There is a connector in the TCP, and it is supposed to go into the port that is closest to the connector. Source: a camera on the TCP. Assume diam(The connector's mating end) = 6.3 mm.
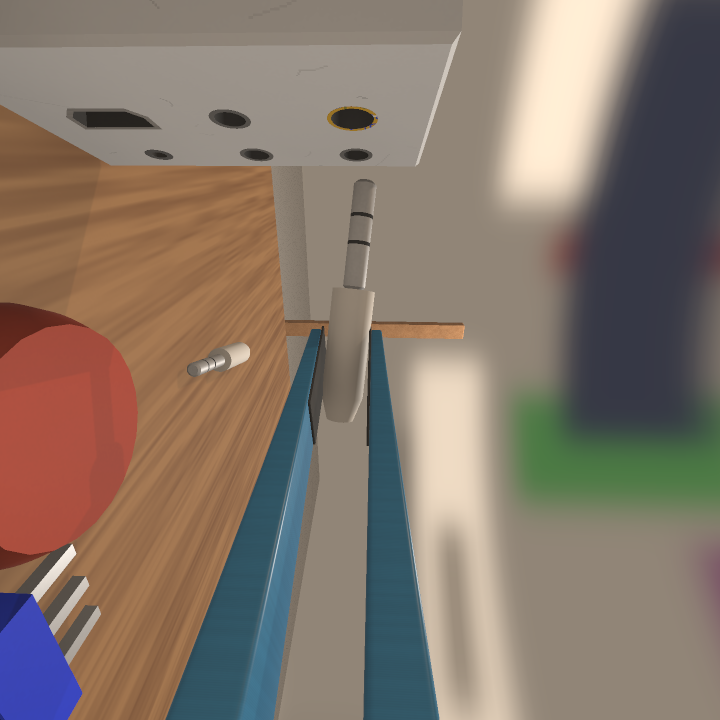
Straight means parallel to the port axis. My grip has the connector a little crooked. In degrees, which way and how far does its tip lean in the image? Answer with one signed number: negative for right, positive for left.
-6°

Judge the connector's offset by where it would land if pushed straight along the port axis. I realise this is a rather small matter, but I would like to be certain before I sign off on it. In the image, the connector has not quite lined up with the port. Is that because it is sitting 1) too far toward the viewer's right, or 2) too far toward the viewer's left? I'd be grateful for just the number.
1

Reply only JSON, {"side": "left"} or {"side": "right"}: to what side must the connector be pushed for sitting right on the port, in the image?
{"side": "left"}
